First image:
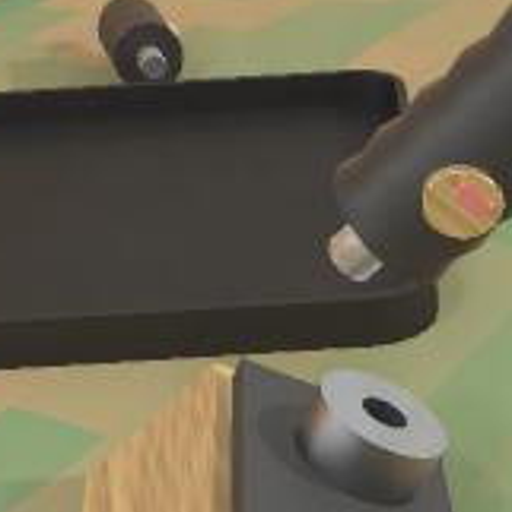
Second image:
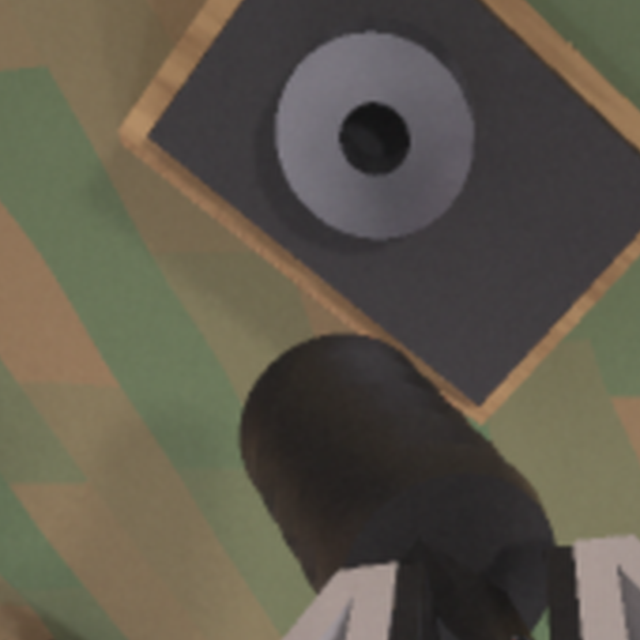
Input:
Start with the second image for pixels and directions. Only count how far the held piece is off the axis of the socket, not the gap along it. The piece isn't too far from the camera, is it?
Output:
Yes, it is.
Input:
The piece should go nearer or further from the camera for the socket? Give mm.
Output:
Nearer, 20.1 mm.
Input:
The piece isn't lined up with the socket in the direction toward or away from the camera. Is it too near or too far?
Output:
Too far
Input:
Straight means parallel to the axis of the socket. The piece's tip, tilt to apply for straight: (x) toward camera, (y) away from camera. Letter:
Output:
x
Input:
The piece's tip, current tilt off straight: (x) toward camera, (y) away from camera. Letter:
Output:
y
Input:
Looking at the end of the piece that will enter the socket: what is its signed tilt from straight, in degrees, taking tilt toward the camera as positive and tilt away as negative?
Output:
-8.9°
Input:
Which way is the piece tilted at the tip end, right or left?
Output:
Left
